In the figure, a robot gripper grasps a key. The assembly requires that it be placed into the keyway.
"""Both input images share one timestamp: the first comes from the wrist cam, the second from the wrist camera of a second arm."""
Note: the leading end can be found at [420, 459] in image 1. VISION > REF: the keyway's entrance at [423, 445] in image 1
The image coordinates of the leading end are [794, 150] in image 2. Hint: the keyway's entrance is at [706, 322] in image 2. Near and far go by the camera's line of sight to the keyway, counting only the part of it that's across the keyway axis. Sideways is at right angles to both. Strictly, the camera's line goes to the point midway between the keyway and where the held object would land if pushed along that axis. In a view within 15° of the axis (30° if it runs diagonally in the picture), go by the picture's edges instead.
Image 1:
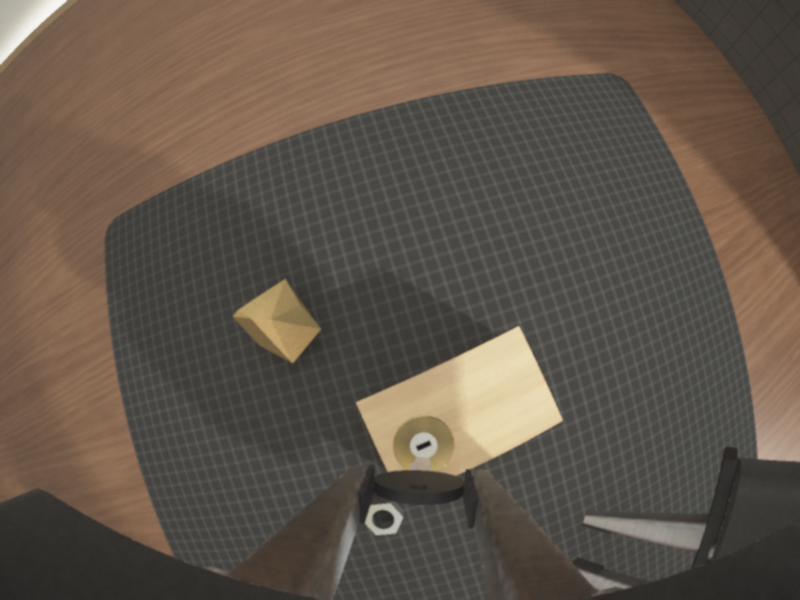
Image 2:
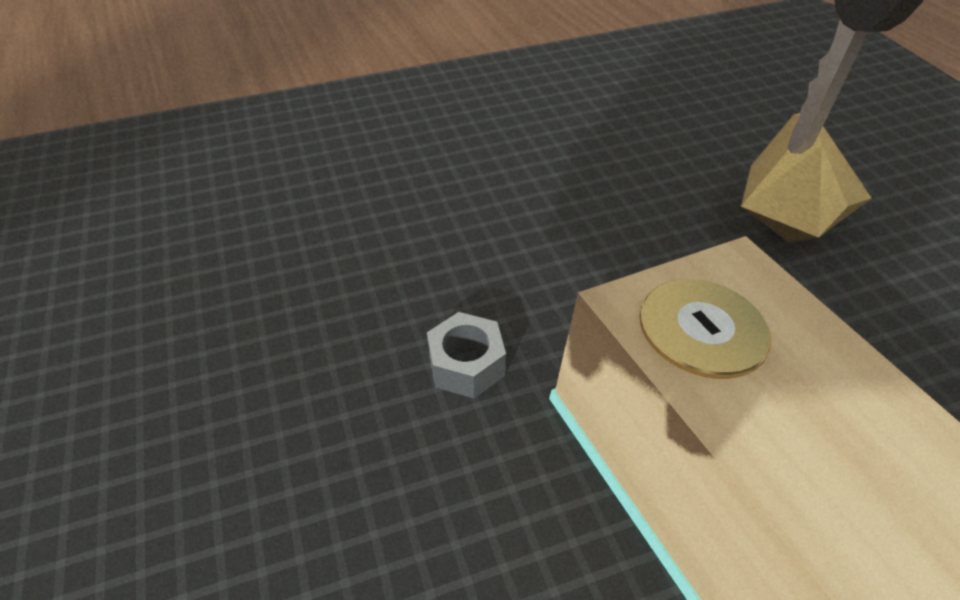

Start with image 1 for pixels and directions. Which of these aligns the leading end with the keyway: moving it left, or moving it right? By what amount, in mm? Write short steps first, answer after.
Leading end at [420, 459], keyway at [423, 445]
Gap along the axis ≈ 42.2 mm
Pushed straight in, it lands at [421, 440]
Its miss has a component of 2.1 px left
Scale that way ≈ 2.26 px/mm
Offset = 2.1 / 2.26 = 0.9 mm
Answer: right, 0.9 mm
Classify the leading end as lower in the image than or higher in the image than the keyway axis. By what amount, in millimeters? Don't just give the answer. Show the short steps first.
Leading end at [420, 459], keyway at [423, 445]
Gap along the axis ≈ 42.2 mm
Pushed straight in, it lands at [421, 440]
Its miss has a component of 5.6 px up in the image
Scale that way ≈ 2.18 px/mm
Offset = 5.6 / 2.18 = 2.6 mm
Answer: higher, 2.6 mm
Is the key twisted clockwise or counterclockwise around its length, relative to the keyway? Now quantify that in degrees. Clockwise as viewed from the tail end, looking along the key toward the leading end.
clockwise, 27°
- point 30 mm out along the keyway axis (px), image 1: [423, 459]
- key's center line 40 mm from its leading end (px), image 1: [418, 494]
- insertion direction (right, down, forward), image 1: [0.07, 0.22, 0.97]
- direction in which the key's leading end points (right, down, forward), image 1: [0.07, 0.23, 0.97]
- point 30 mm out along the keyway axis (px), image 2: [755, 210]
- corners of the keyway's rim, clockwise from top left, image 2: [691, 313], [700, 310], [721, 331], [711, 335]
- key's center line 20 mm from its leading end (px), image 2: [848, 34]
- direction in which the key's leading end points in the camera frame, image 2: [-0.06, 0.70, 0.71]
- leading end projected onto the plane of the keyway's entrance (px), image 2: [716, 319]
